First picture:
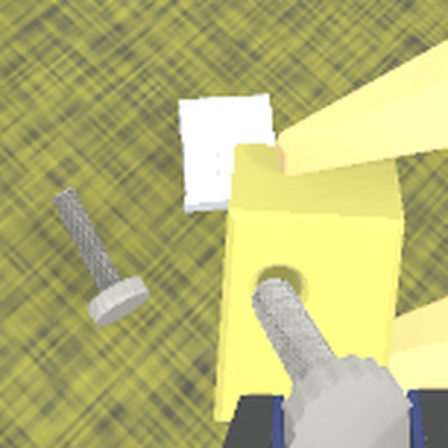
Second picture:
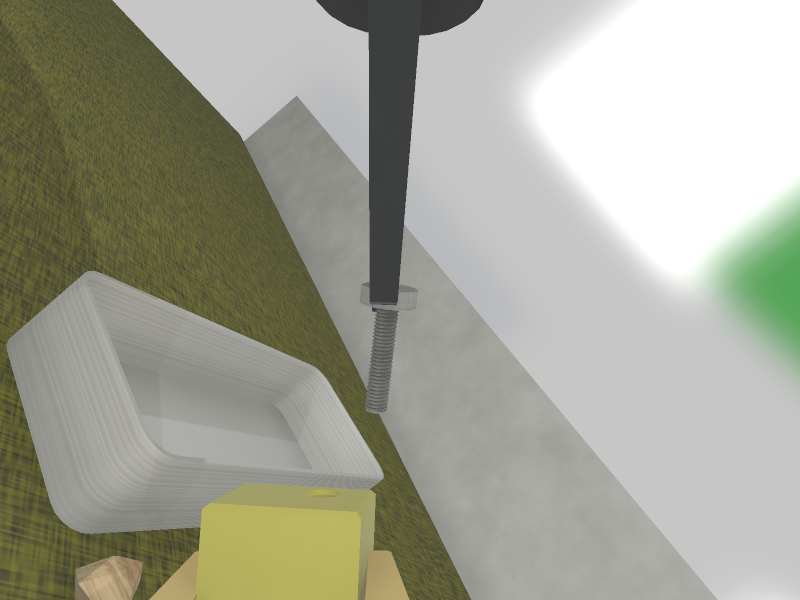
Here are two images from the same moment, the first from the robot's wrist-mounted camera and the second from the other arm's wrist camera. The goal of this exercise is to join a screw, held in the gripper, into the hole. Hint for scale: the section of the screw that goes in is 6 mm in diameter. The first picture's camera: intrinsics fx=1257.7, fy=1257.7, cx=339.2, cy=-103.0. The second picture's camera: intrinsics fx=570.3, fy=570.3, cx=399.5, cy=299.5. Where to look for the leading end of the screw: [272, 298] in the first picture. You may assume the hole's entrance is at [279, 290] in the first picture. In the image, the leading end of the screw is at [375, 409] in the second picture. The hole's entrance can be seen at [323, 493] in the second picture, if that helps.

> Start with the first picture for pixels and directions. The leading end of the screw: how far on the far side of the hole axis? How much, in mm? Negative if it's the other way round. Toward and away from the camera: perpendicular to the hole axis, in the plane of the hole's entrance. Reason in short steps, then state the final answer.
The first picture: tip at [272, 298], hole at [279, 290]
The second picture: tip at [375, 409], hole at [323, 493]
Let g be the gap along the axis, d the offset away from the first picture's camera, and s the offset to the right in the first picture
s ≈ -0.9 mm
In the first picture it looks 0.9 mm out along the axis: 0.53 g + 0.85 d = 0.9
In the second picture it looks 20.9 mm out along the axis: 0.98 g + 0.03 d - 0.2 s = 20.9
Solving: g = 21.5 mm, d = -12.4 mm
=> -12.4

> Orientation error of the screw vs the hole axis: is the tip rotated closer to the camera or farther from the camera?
Farther

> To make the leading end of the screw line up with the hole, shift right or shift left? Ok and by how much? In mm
0.9 mm right
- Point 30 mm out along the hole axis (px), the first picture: [275, 420]
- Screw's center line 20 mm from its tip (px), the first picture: [318, 376]
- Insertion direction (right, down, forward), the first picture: [-0.03, -0.25, 0.97]
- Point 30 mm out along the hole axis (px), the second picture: [329, 375]
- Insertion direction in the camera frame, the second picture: [-0.04, 0.99, -0.12]
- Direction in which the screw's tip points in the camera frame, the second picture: [-0.12, 0.98, 0.17]
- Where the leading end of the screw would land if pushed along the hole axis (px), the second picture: [372, 494]
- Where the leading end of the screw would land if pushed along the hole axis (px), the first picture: [275, 216]

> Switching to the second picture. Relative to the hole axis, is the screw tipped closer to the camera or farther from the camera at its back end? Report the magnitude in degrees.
17° closer

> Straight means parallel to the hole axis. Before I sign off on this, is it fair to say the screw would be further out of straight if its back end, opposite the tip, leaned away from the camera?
No
